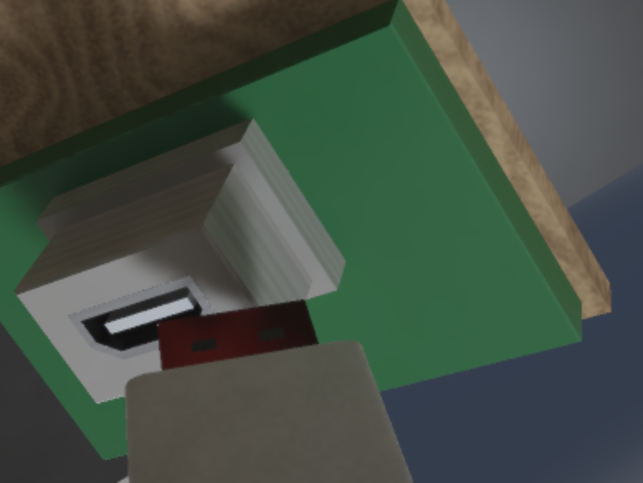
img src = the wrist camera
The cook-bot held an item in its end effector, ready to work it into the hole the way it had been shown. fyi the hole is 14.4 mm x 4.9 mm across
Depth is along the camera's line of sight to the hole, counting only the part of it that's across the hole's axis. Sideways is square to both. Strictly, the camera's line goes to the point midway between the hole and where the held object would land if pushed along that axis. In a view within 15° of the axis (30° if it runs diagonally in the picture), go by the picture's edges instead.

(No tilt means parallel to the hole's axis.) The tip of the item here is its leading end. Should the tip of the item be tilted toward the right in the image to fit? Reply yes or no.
yes

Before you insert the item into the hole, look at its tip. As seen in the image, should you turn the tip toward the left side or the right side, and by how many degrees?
The right side, 22 degrees

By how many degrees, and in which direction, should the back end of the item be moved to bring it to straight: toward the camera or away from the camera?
17°, away from the camera

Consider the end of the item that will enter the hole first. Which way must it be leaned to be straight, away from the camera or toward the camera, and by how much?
Toward the camera, 17°

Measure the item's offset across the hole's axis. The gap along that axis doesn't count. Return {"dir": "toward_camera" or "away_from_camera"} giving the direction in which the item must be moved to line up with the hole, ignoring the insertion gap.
{"dir": "away_from_camera"}

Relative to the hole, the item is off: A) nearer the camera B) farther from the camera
A

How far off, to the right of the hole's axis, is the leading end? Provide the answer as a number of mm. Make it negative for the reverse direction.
8

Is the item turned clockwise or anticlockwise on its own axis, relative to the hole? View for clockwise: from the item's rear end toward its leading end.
Clockwise

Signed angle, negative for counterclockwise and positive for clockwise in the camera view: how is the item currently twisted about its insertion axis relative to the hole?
31°
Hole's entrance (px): (145, 321)
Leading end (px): (232, 329)
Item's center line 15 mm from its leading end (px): (257, 455)
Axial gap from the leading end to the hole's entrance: 3 mm
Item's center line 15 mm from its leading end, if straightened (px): (173, 470)
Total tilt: 27°
